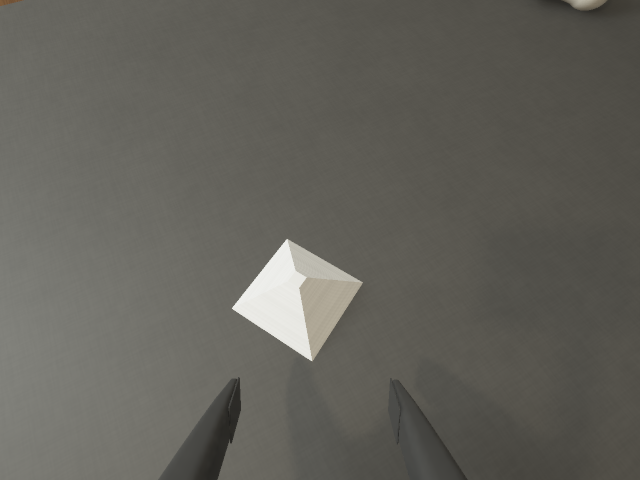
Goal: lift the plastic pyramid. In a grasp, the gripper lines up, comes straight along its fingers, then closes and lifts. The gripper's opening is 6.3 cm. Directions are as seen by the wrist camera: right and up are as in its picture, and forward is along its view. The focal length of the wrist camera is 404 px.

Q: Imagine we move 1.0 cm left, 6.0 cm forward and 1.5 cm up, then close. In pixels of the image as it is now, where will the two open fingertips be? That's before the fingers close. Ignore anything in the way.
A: [244, 326] and [354, 327]

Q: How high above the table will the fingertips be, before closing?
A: 1.0 cm

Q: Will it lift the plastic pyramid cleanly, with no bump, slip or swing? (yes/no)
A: no

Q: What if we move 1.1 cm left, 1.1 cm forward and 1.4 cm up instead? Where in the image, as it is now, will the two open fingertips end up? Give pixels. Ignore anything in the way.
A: [220, 352] and [360, 353]

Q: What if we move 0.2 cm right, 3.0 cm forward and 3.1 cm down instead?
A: [255, 431] and [381, 432]

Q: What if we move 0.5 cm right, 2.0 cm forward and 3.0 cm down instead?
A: [260, 439] and [392, 440]

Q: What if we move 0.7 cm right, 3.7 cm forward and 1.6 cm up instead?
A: [268, 334] and [390, 335]
